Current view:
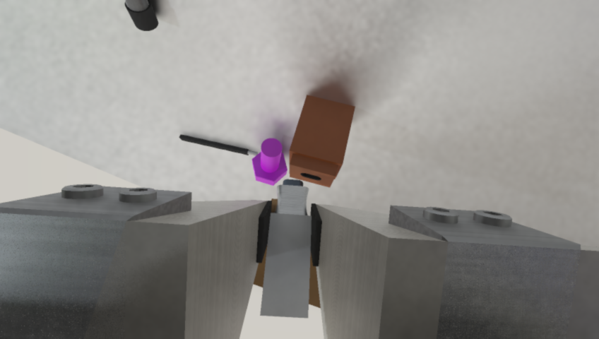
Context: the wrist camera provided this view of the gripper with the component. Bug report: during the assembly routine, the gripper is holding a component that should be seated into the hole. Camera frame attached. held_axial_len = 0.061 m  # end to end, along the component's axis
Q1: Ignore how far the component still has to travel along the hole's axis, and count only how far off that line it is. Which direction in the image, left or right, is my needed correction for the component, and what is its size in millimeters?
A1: Right, 8 mm
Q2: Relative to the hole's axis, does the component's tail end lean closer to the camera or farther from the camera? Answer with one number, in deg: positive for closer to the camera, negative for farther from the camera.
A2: 10
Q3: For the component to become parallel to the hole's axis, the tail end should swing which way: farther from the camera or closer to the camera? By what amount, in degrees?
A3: farther, 10°
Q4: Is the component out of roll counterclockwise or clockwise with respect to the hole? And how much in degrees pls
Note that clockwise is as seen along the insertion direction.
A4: clockwise, 1°
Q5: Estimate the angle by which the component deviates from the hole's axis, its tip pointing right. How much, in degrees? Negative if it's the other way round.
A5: -11
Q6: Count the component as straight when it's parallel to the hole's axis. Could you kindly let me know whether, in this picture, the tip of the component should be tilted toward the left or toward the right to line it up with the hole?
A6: The tip should be tilted toward the right.
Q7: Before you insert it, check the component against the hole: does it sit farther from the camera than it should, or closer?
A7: Closer
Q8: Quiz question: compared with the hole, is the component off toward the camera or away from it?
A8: Toward it
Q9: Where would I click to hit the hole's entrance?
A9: (310, 176)
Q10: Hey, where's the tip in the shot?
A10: (293, 181)
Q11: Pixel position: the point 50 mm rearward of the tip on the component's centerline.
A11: (285, 287)
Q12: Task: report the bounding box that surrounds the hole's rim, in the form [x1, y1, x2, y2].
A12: [301, 173, 320, 180]
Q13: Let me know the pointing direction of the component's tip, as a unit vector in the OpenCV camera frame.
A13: [0.05, -0.85, 0.52]
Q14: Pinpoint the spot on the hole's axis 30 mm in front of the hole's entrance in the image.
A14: (296, 230)
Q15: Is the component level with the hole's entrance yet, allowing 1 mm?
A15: no
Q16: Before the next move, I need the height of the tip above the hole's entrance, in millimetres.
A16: 7 mm
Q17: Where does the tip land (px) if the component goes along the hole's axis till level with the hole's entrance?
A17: (296, 170)
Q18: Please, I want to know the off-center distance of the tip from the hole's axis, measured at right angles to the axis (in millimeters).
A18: 9 mm
